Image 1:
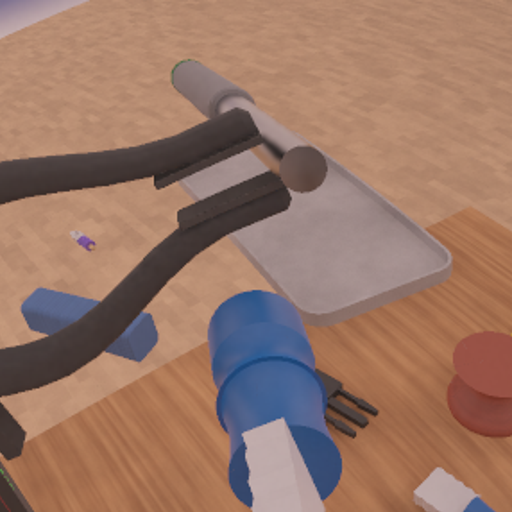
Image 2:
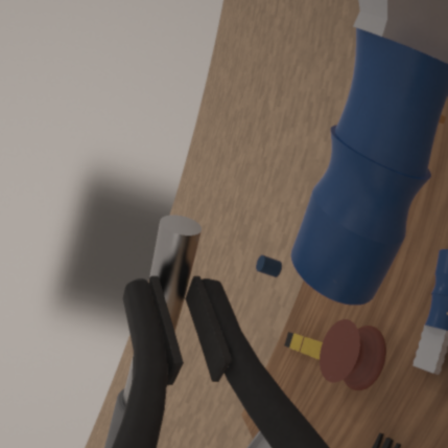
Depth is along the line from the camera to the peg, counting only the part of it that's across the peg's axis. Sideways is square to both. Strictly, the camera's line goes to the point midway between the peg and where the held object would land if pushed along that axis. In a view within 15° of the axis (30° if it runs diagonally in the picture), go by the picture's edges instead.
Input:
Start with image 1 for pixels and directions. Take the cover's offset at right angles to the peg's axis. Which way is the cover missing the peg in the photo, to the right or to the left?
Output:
It's missing it to the left.
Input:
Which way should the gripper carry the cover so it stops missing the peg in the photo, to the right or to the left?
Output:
It should carry it to the right.
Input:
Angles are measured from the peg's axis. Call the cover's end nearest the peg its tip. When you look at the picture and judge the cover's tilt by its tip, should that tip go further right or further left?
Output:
The tip should go further left.
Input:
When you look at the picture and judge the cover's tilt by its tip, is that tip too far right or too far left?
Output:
The tip is too far right.
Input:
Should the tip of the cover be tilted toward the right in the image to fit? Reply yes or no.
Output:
no
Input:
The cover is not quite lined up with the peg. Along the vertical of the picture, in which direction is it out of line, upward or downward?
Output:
Downward
